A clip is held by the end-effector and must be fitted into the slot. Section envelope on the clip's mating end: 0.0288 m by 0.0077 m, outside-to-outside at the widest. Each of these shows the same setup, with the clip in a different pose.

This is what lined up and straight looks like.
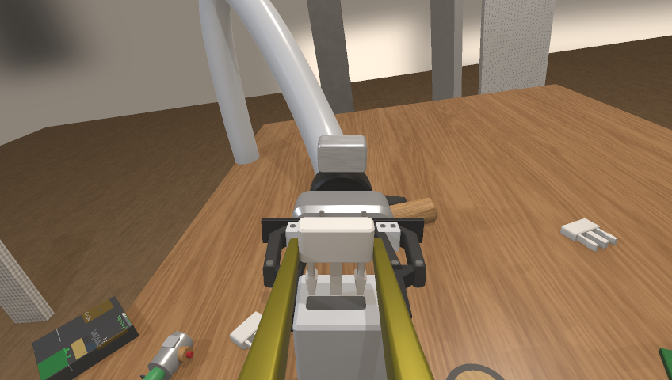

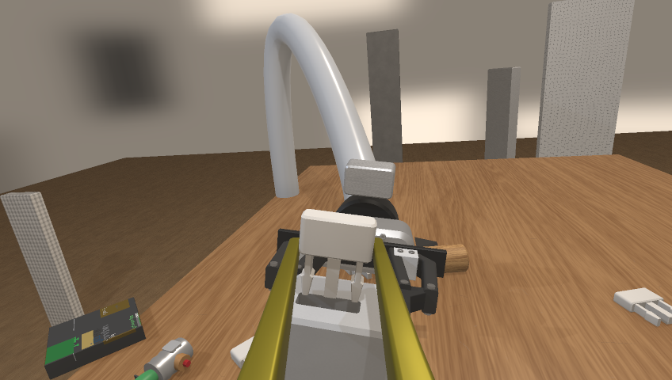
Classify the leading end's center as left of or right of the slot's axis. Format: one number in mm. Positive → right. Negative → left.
1
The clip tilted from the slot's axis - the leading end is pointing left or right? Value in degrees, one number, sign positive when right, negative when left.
-3
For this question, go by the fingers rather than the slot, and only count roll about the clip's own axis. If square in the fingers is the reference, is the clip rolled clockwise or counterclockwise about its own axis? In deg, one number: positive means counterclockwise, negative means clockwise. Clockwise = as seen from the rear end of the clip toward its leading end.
-5
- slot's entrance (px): [328, 302]
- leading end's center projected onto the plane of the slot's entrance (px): [330, 297]
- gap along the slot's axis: 2 mm

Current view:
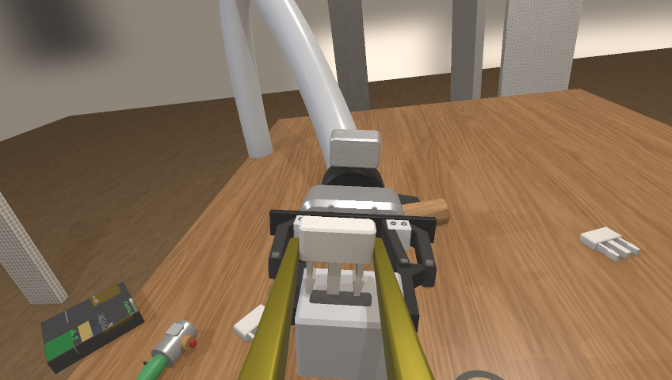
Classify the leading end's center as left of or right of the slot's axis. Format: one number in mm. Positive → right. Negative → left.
-4
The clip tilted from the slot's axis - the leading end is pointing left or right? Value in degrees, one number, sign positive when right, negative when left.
-2
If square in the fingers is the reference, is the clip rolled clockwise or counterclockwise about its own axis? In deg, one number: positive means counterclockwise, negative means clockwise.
0
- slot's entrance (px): [340, 297]
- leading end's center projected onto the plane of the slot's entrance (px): [332, 292]
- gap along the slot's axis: 2 mm

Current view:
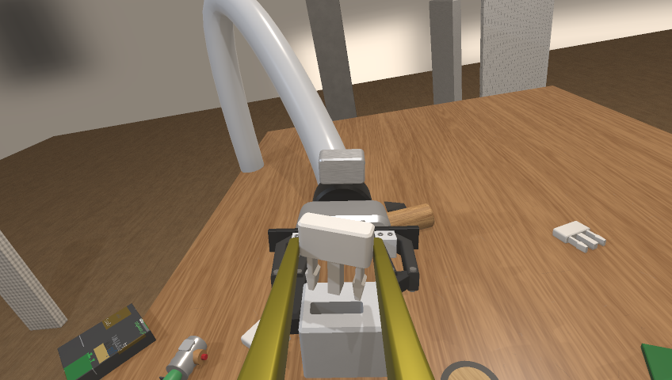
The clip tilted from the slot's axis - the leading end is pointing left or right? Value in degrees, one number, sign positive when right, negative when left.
-1
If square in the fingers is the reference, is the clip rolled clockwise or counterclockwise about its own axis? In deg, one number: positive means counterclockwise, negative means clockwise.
-16
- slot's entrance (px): [336, 307]
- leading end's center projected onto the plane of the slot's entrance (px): [337, 328]
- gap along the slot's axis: 28 mm

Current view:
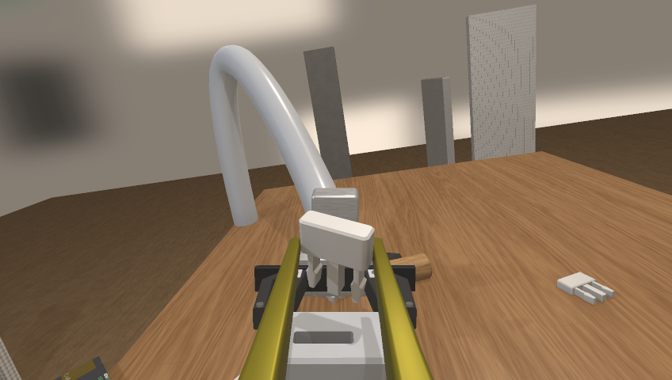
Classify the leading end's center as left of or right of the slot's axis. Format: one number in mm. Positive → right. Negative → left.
6
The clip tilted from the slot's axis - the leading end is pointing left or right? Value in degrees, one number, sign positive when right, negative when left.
0
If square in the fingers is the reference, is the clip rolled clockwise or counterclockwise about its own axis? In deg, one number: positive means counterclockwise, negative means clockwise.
-25
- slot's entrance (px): [323, 337]
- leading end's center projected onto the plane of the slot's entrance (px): [336, 330]
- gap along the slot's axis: 24 mm

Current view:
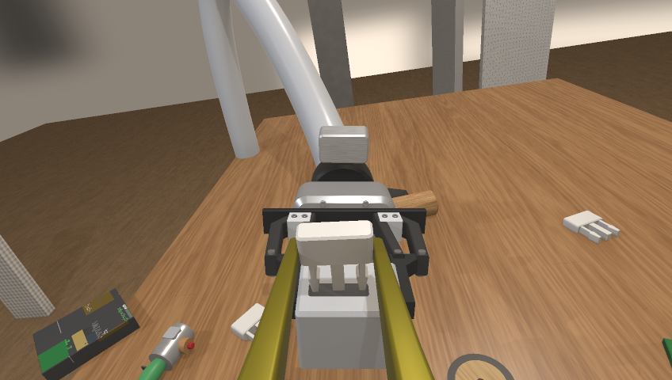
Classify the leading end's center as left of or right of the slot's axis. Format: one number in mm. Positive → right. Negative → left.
0
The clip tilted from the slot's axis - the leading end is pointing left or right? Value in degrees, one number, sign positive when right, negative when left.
3
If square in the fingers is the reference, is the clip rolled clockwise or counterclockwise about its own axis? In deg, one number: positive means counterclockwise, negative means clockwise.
0
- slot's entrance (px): [338, 289]
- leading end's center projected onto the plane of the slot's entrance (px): [338, 286]
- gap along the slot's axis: 1 mm

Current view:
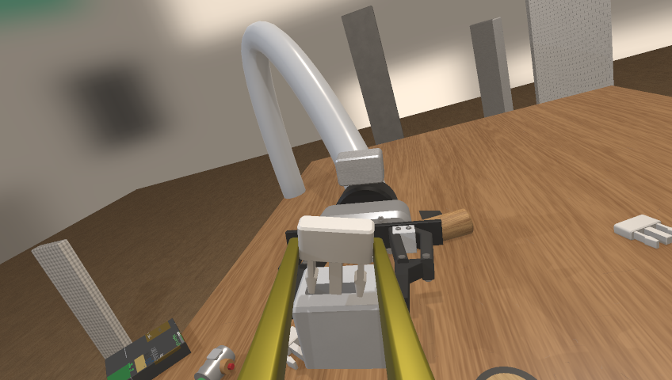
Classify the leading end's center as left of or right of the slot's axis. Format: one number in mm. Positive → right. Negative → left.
1
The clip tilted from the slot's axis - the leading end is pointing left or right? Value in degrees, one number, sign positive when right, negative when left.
-8
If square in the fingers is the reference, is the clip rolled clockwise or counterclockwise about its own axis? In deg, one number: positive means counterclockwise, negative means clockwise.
-5
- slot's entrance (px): [333, 288]
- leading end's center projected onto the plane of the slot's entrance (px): [338, 303]
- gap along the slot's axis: 9 mm

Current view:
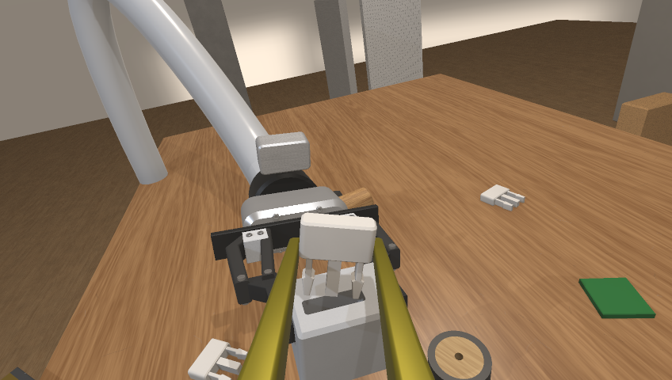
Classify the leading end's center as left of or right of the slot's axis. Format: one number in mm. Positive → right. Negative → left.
-1
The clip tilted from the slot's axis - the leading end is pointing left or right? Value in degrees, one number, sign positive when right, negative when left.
-5
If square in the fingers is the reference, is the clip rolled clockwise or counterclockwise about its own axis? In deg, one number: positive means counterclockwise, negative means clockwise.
0
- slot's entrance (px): [333, 300]
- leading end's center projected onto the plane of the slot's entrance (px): [331, 295]
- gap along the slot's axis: 2 mm
